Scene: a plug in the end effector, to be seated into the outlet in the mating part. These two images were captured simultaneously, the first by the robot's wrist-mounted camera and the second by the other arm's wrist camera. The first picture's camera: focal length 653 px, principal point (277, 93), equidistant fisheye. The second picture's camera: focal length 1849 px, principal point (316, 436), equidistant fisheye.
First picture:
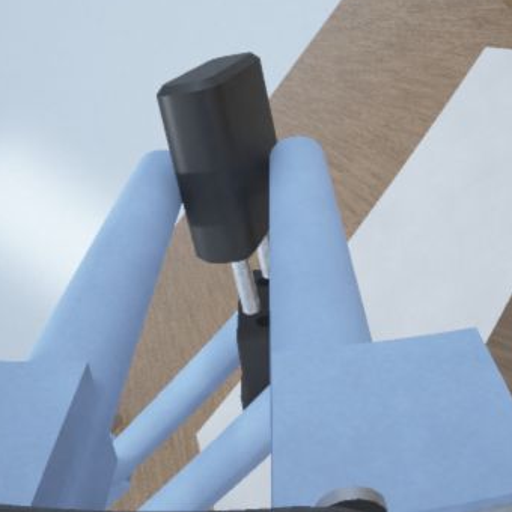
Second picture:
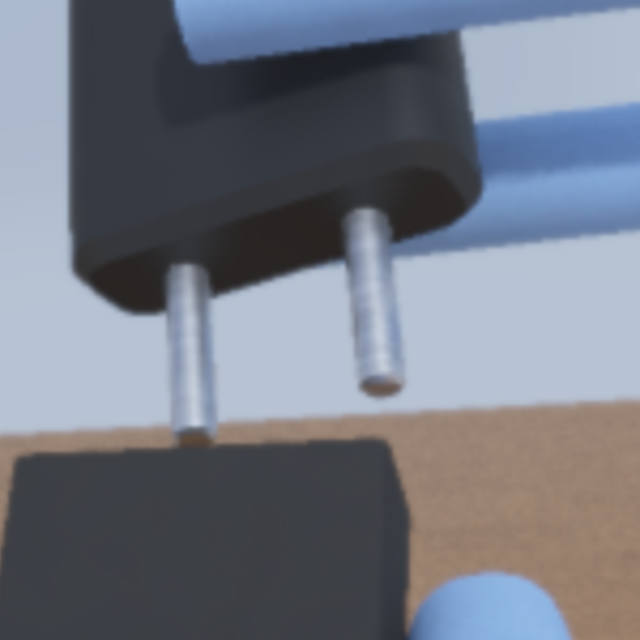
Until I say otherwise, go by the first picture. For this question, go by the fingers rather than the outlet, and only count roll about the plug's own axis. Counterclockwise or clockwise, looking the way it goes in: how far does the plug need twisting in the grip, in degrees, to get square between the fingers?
counterclockwise, 14 degrees
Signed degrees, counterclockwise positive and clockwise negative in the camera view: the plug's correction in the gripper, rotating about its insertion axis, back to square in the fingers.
14°
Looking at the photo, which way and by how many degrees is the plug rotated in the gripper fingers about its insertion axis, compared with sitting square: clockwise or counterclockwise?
clockwise, 14°
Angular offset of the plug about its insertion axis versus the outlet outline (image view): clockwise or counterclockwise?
clockwise
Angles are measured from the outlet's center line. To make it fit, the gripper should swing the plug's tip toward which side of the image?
Left
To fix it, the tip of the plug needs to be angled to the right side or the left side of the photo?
It needs to be angled to the left side.
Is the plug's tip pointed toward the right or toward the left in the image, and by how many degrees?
Toward the right, 5°
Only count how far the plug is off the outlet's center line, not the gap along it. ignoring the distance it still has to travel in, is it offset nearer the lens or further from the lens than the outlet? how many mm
nearer the lens, 6 mm
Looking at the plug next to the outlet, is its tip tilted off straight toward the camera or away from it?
Its tip is tilted off toward the camera.
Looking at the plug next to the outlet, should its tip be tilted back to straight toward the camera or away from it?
Its tip should be tilted back away from the camera.
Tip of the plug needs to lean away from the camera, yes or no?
Yes
